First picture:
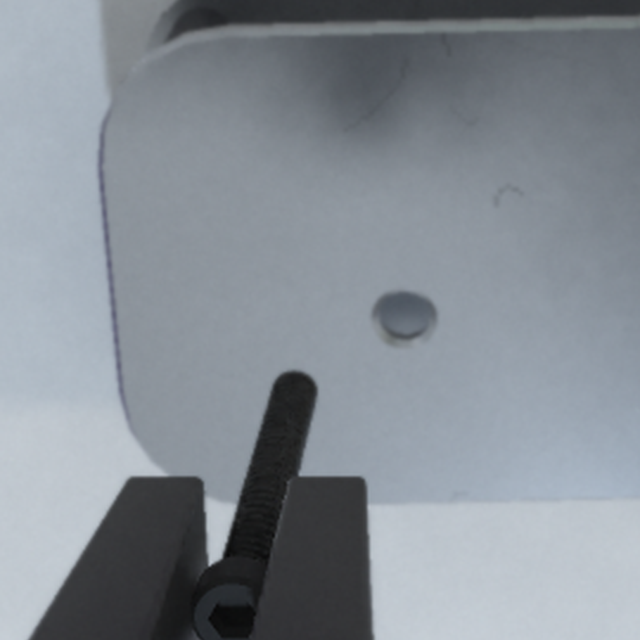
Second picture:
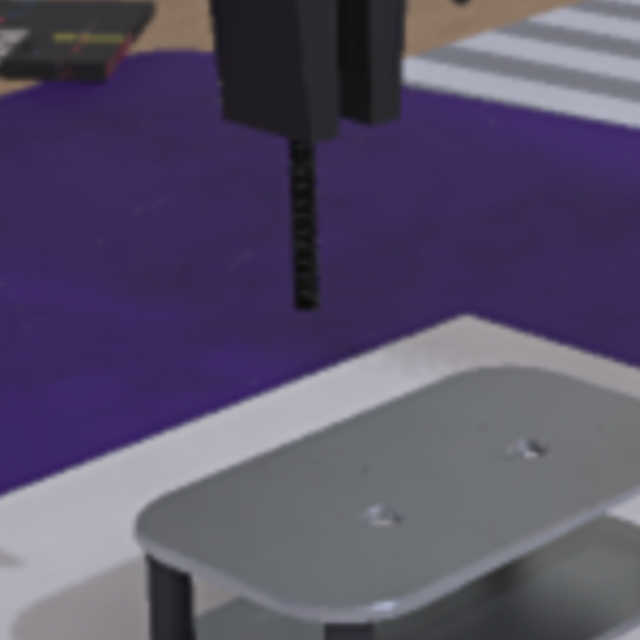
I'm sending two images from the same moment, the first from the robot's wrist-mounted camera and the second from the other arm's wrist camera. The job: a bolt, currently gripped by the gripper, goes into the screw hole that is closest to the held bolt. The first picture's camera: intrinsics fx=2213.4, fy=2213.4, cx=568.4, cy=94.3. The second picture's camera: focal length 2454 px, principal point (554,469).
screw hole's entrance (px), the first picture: (404,318)
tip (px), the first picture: (295,390)
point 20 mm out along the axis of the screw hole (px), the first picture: (385,443)
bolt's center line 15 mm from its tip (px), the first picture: (264,506)
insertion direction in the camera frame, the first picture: [-0.01, -0.31, 0.95]
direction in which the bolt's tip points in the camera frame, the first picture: [0.00, -0.31, 0.95]
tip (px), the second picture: (306,307)
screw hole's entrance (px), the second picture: (383,515)
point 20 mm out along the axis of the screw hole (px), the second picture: (381,345)
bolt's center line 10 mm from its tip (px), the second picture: (304,217)
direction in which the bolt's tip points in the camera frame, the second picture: [-0.01, 0.91, 0.41]
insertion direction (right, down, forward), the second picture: [-0.02, 0.91, 0.41]
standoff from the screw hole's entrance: 0.0242 m
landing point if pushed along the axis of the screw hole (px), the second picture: (311,514)
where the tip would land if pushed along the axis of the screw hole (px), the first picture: (331,245)

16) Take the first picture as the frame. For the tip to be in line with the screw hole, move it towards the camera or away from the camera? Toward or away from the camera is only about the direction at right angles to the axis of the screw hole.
away

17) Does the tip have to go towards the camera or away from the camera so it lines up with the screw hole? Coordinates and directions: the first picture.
away

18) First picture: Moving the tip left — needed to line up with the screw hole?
no

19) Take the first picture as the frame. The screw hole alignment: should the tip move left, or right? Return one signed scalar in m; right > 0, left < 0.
+0.0063
